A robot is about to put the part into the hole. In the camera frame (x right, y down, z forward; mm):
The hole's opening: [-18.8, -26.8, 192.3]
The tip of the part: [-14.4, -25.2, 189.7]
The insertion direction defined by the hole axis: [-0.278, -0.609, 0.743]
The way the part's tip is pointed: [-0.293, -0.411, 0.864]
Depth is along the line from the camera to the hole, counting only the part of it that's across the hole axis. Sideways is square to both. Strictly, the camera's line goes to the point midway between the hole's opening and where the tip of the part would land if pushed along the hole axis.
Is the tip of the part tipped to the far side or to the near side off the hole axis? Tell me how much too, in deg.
12° to the far side

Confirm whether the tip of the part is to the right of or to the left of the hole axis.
Right

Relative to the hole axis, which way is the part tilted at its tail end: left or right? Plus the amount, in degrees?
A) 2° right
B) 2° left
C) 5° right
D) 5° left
C
